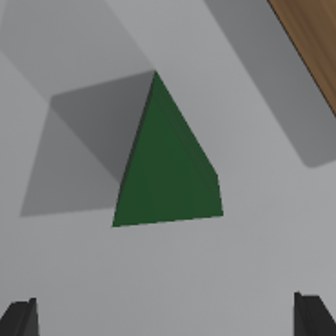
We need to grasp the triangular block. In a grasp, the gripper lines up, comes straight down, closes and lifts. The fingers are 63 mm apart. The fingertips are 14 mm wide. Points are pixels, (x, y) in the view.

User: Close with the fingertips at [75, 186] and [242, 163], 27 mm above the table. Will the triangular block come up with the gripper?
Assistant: Yes
